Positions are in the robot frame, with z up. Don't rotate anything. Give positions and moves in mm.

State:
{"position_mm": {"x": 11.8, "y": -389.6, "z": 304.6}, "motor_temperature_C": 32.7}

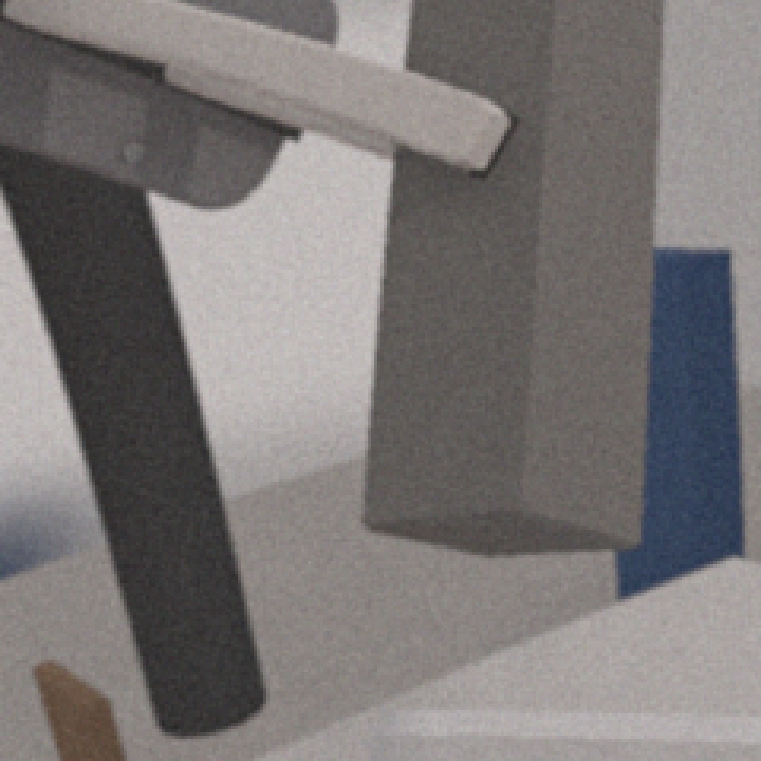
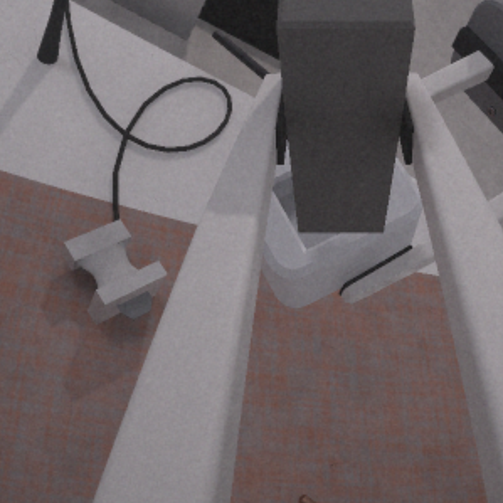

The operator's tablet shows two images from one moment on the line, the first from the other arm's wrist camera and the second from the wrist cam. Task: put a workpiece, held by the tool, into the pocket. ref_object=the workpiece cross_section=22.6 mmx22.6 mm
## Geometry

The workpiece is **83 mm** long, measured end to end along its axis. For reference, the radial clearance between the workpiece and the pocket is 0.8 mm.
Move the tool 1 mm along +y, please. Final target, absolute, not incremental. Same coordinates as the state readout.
{"x": 11.8, "y": -388.6, "z": 304.6}
